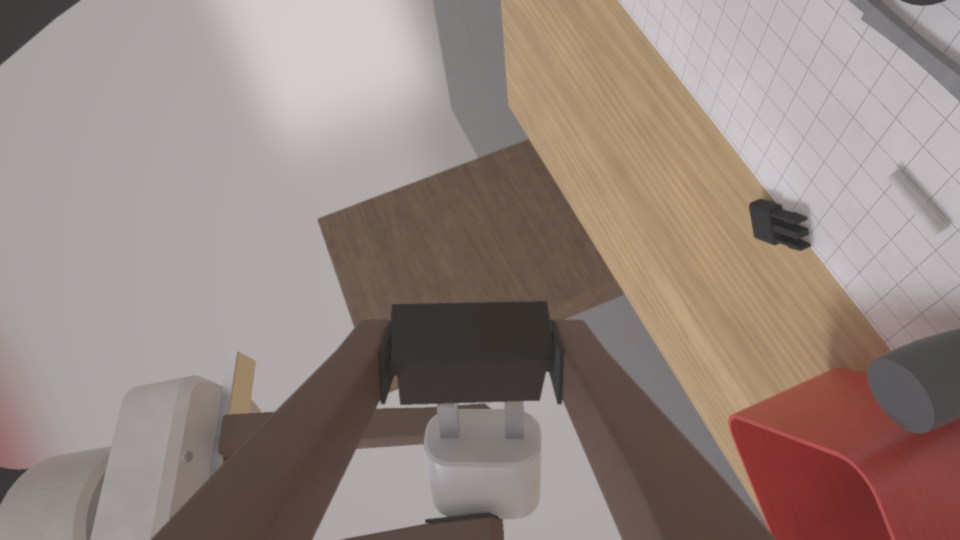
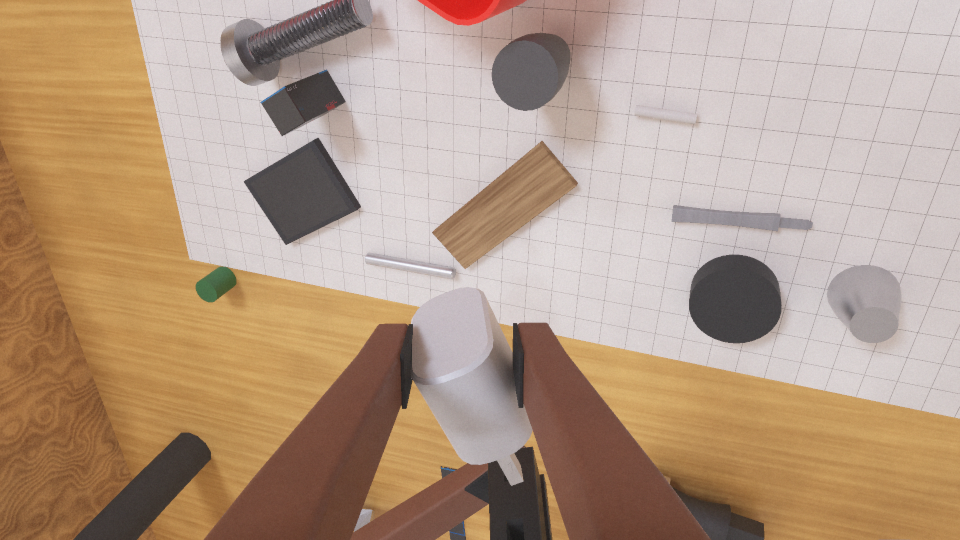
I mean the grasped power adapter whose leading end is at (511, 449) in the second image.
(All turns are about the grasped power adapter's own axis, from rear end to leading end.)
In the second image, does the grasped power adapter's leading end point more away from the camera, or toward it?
away

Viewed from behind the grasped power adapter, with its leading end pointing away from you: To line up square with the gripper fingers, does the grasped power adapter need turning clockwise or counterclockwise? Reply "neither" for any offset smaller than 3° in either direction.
clockwise
